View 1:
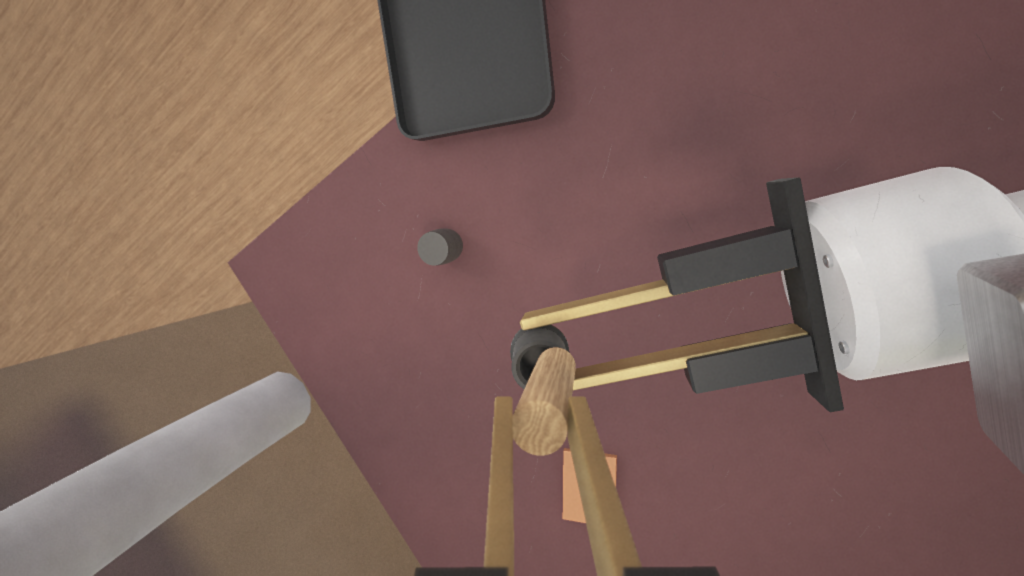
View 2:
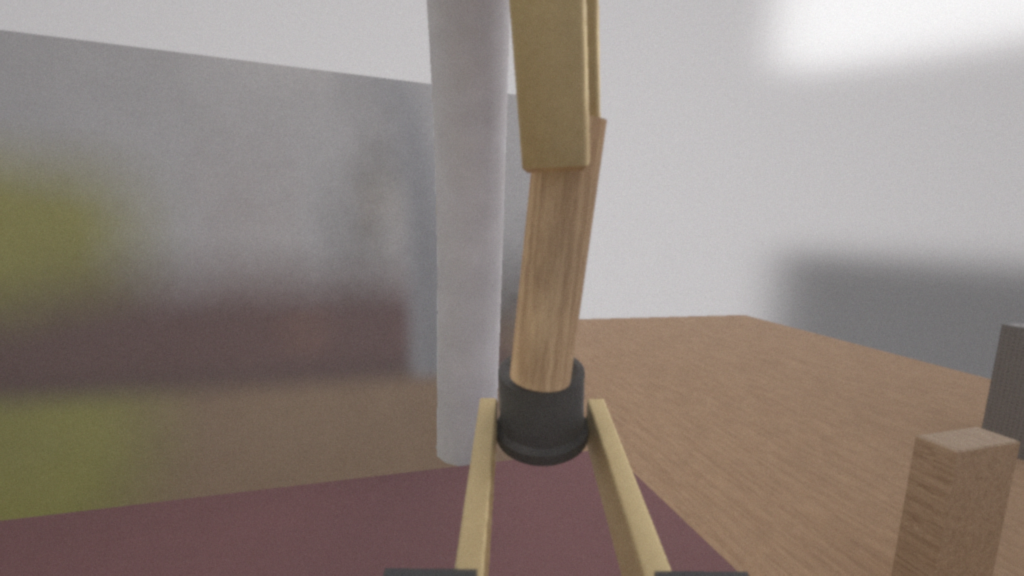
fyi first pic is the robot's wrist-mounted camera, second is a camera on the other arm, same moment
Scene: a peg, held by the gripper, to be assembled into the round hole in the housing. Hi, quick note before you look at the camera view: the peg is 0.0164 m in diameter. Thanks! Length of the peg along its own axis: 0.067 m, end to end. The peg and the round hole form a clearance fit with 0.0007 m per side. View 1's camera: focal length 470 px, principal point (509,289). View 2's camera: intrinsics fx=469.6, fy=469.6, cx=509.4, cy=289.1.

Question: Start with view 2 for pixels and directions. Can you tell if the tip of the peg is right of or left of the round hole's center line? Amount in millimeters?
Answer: Left, 0.3 mm
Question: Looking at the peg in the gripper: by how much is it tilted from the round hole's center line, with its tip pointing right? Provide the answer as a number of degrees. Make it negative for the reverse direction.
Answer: -7
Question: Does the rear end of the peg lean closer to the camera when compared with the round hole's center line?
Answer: No
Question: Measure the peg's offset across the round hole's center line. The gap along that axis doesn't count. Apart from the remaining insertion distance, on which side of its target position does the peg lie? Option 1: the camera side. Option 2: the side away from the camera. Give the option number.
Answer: 1
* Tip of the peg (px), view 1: (556,366)
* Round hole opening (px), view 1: (540,367)
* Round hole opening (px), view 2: (541,368)
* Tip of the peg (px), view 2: (540,377)
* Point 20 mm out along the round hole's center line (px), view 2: (540,304)
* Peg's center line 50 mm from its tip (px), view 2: (562,190)
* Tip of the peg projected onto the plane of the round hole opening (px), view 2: (540,381)
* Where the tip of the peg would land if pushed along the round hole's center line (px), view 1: (556,365)
